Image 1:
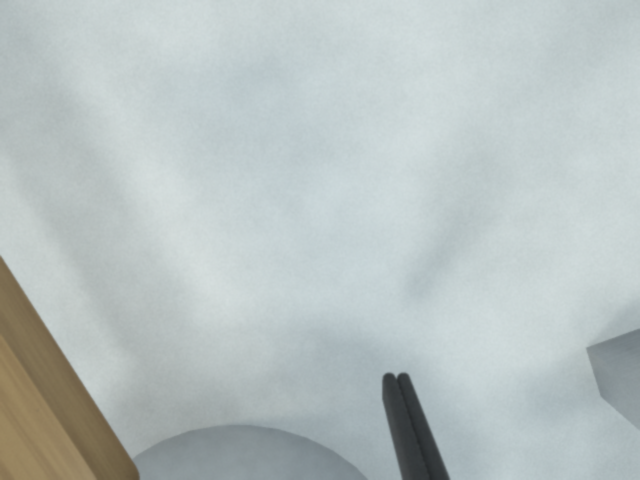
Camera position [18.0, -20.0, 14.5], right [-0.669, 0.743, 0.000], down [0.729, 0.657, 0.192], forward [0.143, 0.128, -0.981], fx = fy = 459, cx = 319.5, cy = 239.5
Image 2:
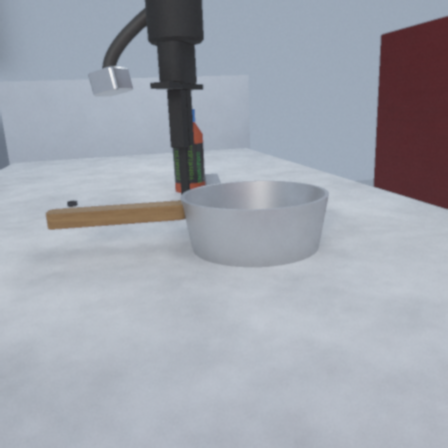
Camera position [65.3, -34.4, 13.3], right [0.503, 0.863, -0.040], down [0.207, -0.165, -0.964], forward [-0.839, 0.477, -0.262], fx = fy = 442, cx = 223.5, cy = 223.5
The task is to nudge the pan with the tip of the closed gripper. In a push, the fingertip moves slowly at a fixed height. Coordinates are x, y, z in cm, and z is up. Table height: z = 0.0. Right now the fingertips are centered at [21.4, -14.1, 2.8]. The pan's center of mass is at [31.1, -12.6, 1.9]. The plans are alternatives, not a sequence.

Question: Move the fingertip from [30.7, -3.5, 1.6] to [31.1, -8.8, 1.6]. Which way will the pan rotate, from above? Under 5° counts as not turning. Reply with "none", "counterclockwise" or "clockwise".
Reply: none

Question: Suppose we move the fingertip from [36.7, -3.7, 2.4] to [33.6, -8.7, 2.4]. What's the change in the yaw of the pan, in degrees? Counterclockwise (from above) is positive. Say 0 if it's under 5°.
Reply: 0

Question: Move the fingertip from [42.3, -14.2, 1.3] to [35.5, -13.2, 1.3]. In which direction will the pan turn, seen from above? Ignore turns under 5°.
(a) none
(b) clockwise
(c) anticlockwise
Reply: a

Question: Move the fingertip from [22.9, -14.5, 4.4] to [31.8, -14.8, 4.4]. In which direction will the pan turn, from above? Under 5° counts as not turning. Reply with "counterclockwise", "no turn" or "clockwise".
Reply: counterclockwise

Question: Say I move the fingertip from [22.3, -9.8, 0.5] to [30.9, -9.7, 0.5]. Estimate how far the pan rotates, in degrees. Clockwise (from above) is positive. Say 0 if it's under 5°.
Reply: 28

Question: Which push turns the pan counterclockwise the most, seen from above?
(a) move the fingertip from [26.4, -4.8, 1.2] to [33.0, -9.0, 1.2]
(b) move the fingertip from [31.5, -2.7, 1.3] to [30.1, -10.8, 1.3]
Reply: (b)

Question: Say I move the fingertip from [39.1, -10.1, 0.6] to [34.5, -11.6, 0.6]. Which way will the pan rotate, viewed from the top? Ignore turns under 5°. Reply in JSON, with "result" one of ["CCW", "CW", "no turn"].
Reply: {"result": "no turn"}

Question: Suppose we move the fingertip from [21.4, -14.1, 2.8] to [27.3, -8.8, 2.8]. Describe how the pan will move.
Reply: It slides, and turns clockwise by about 25° (seen from above).
